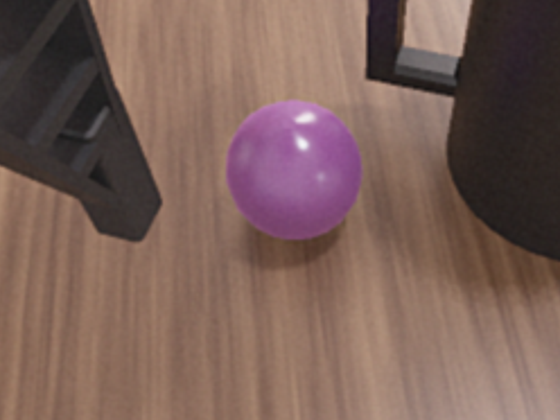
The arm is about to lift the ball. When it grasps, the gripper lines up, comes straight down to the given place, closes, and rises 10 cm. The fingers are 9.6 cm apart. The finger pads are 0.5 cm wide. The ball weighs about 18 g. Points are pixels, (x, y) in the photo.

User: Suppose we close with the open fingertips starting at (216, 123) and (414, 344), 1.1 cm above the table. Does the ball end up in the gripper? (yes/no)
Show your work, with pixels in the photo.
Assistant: Way in: clear.
The fingers overlap it by 2.7 cm from their tips.
Width at the pads: 3.7 cm
Once gripped, the pads press on it about 10° from head-on.
Weight: about 18 g
Center of mass: (294, 171), 0.5 cm horizontally from the middle of where it's gripped
The pads can hold that.
Answer: yes
